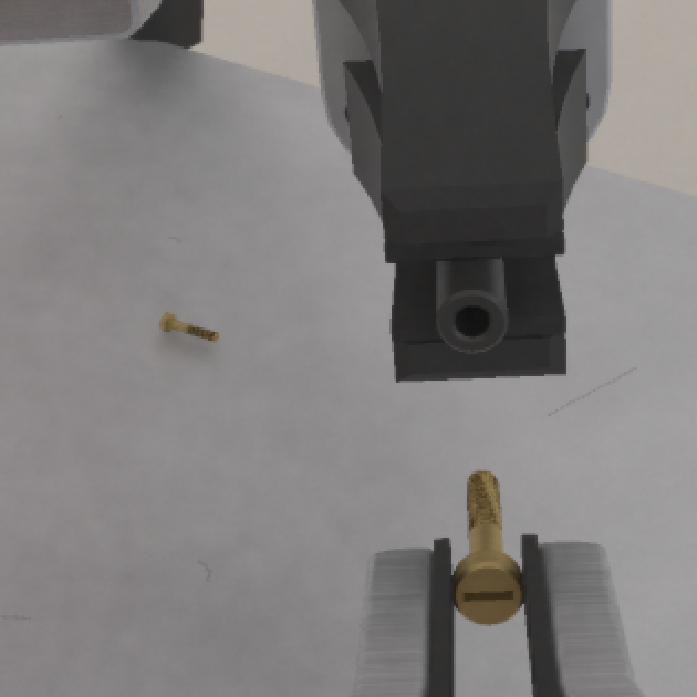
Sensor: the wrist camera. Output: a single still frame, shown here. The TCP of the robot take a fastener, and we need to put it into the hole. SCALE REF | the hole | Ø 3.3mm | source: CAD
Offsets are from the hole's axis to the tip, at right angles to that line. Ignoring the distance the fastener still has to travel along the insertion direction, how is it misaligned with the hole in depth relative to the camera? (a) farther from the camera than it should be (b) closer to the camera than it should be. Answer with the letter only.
a
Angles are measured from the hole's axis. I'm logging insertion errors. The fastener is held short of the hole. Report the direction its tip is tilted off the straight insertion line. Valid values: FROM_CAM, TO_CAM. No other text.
FROM_CAM
